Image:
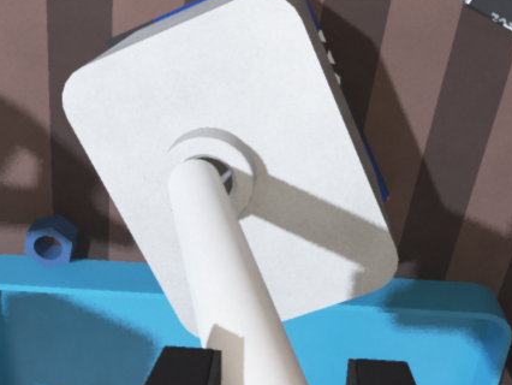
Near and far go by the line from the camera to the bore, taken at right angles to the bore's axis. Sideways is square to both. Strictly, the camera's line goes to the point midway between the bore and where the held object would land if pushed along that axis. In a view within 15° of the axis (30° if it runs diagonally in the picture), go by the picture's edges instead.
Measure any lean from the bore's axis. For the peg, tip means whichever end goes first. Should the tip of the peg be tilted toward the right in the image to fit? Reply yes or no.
yes
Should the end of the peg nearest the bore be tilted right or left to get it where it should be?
right
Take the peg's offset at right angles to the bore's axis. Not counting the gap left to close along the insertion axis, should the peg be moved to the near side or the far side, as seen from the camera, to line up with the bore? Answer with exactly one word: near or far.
far
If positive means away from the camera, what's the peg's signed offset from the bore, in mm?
-2 mm
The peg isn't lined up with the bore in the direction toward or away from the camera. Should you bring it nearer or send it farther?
Farther
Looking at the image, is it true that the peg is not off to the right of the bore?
Yes
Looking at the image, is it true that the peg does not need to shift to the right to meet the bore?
No
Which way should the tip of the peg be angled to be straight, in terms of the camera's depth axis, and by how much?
Toward the camera, 7°
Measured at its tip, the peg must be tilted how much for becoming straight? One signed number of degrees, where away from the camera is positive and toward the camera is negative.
-7°
